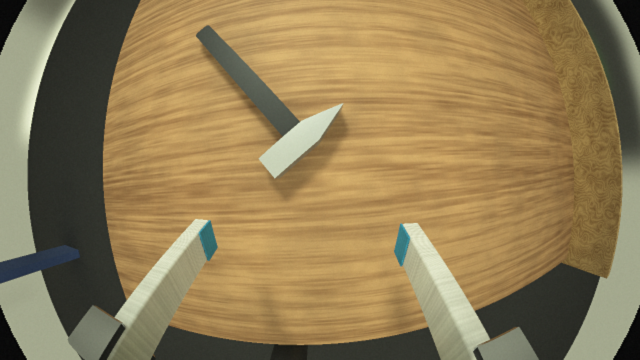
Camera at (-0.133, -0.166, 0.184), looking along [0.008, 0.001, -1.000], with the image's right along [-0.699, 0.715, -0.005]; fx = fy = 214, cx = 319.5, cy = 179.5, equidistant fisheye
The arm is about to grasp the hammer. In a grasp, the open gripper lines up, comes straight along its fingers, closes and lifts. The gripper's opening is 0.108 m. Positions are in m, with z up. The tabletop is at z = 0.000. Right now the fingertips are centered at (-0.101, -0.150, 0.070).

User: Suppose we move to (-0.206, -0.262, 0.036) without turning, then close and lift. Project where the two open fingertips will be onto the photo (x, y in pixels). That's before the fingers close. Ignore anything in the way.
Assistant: (237, 40) and (364, 36)

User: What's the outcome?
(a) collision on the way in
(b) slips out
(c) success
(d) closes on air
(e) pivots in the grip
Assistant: d

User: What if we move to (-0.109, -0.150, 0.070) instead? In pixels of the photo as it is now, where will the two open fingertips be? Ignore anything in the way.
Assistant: (221, 226) and (405, 228)

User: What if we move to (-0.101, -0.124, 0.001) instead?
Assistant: (269, 235) and (389, 235)

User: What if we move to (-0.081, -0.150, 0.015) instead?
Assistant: (230, 234) and (356, 237)

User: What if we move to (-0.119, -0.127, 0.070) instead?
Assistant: (257, 242) and (437, 239)
